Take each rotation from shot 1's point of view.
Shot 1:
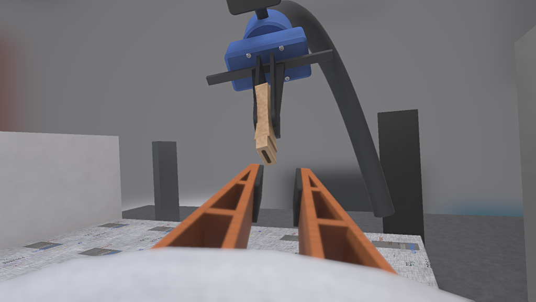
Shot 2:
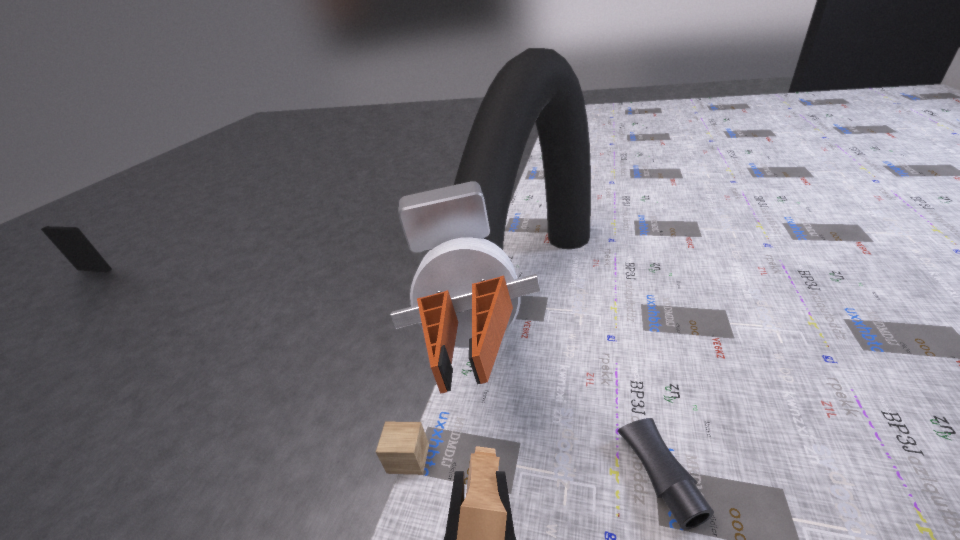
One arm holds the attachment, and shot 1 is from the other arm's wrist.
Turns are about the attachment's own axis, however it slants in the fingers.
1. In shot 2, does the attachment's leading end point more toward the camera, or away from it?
Away
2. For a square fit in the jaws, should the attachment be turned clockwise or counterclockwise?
Clockwise
